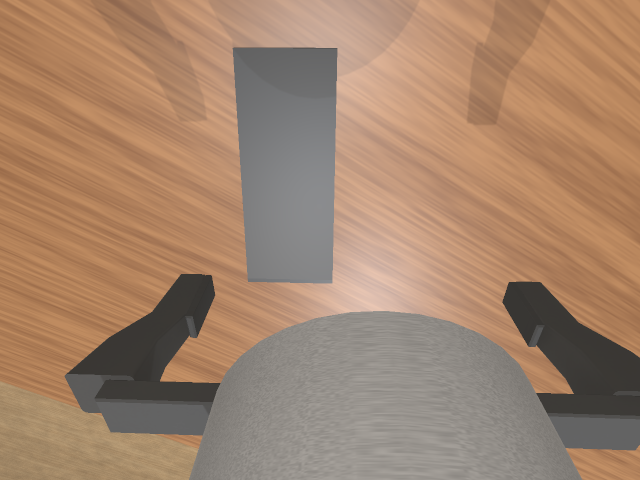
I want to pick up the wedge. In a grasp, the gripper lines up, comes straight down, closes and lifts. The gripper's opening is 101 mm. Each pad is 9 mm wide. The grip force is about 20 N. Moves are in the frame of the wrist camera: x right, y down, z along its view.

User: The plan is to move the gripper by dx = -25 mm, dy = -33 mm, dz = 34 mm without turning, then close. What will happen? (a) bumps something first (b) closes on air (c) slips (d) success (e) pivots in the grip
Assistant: d
